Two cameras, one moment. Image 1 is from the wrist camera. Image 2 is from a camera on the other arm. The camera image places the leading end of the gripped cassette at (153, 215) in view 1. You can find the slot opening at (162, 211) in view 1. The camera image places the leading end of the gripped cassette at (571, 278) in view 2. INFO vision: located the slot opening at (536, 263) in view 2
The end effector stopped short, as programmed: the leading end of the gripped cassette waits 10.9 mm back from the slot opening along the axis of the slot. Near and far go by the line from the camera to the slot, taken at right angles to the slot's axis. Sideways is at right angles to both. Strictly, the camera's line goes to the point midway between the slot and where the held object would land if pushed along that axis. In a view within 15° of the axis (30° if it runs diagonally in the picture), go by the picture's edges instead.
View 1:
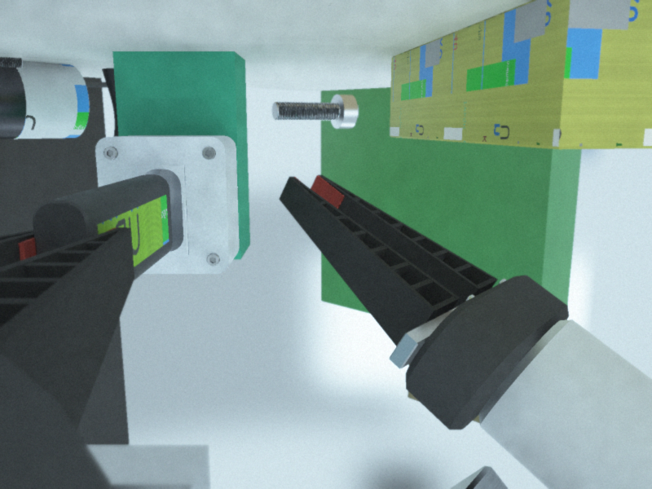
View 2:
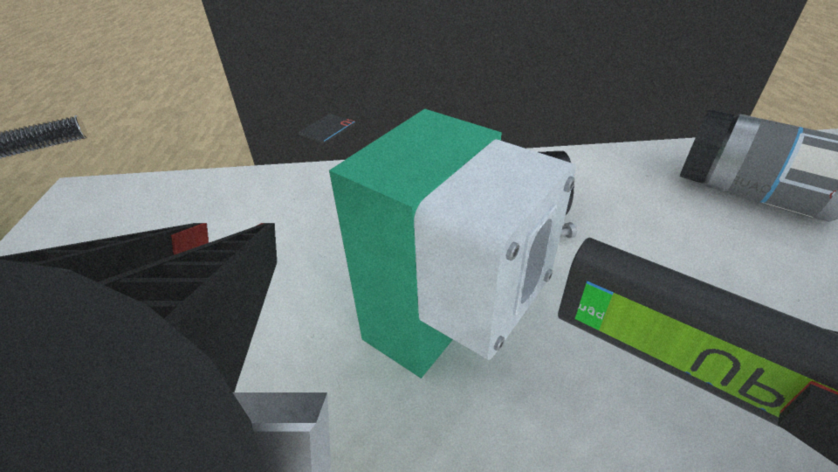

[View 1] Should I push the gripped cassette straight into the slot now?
Yes. It's lined up and straight, so guide it straight in.
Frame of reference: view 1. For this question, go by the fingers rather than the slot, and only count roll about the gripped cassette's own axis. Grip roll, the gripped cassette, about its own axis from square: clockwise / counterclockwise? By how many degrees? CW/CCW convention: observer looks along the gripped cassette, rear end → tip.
0°
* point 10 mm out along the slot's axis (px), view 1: (154, 215)
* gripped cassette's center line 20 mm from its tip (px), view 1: (133, 226)
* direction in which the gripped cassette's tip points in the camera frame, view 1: [0.00, -0.20, 0.98]
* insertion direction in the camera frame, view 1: [0.00, -0.20, 0.98]
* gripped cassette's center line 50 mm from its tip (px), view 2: (783, 372)
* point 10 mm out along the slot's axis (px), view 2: (569, 277)
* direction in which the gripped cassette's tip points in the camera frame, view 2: [-0.80, -0.38, 0.47]
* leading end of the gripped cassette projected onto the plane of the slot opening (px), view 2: (536, 263)
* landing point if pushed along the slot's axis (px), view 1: (162, 211)
